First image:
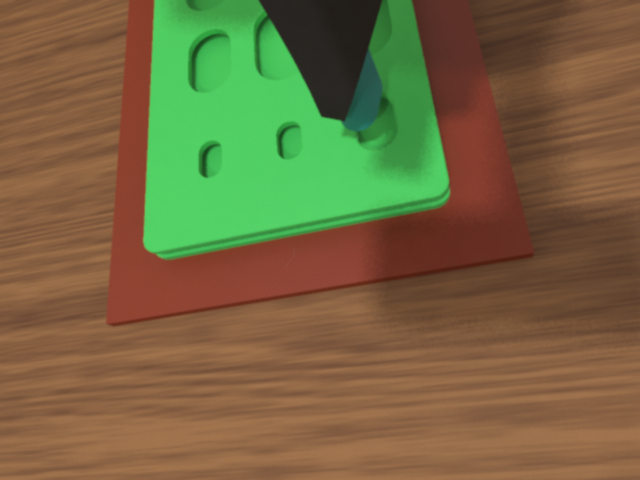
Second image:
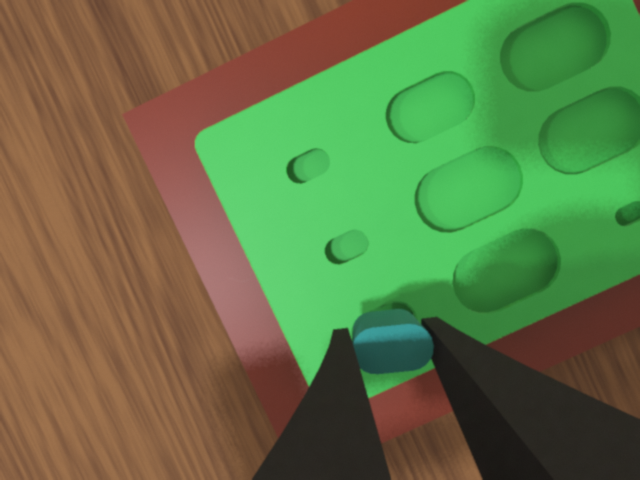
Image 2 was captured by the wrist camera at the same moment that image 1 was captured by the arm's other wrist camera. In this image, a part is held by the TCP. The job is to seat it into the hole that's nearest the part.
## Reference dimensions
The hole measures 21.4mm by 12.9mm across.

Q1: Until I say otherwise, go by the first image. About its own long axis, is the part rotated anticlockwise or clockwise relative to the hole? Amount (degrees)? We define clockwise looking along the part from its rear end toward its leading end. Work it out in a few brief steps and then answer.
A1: Across its leading end, its midline runs from [344, 102] to [379, 102]
Matched to the hole, that would run from [343, 107] to [380, 97]
So it's rolled about 19° clockwise
Answer: clockwise, 19°
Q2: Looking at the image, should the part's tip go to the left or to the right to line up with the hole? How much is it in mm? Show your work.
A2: Leading end at [361, 102], hole at [374, 119]
Gap along the axis ≈ 10.7 mm
Pushed straight in, it lands at [368, 121]
Its miss has a component of 6.3 px to the left
Scale that way ≈ 3.1 px/mm
Offset = 6.3 / 3.1 = 2.0 mm
Answer: right, 2.0 mm
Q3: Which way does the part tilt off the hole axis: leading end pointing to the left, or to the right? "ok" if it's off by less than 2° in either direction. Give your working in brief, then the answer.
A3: Leading end at [361, 102]
10 mm back along its center line: [352, 83]
If it were straight, that would be at [354, 82]
The difference has a component of 2.3 px to the left
At about 3.49 px/mm, that's 2.3 / 3.49 = 0.7 mm
Its rear end leans asin(0.7 / 10) = 4° that way, so its leading end points to the right
Answer: right
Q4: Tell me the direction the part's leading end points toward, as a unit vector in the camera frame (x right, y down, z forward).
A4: [0.33, 0.32, 0.89]
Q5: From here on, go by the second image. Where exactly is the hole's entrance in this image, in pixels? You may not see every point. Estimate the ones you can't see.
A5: [384, 327]
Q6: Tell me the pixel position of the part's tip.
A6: [385, 329]
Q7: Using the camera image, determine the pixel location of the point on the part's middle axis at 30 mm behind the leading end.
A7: [392, 348]
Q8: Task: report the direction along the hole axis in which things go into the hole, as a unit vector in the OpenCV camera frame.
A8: [0.03, -0.04, 1.00]
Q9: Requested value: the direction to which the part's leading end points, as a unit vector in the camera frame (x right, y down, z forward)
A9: [0.06, 0.02, 1.00]
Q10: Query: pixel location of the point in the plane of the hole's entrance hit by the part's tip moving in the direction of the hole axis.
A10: [381, 322]
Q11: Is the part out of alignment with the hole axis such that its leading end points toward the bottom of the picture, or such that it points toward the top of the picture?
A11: down
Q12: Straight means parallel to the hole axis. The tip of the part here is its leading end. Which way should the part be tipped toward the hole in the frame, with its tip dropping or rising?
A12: rising
